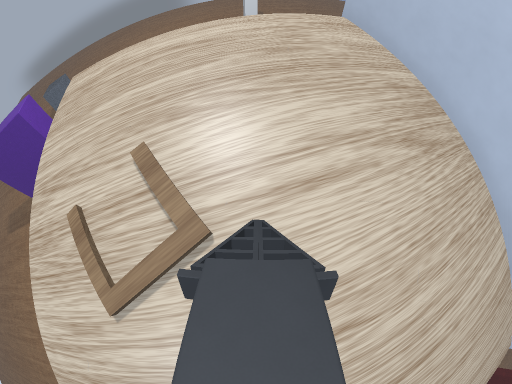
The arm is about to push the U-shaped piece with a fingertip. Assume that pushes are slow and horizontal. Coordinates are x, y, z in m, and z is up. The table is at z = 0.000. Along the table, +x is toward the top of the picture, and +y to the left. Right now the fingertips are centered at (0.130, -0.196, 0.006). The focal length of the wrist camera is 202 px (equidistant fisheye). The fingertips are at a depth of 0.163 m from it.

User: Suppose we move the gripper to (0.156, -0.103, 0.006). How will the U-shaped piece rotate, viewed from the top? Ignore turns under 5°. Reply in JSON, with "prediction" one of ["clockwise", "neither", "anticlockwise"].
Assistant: {"prediction": "anticlockwise"}

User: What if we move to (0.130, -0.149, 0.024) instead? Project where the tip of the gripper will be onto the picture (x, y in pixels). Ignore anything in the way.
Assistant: (194, 219)

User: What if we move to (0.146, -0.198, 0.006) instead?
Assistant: (259, 207)

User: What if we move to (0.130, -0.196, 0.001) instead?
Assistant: (257, 226)

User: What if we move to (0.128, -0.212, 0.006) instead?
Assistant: (276, 228)
